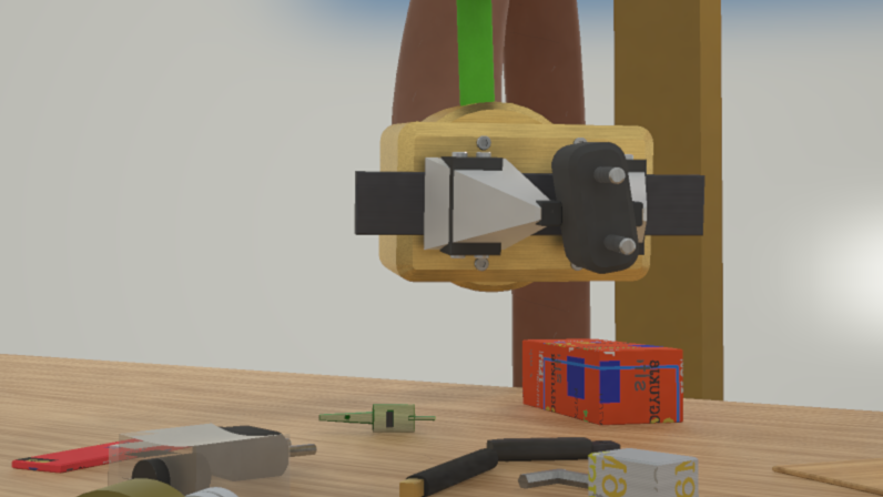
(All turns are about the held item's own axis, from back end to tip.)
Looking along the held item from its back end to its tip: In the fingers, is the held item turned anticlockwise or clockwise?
Clockwise
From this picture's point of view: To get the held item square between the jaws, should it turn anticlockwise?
No
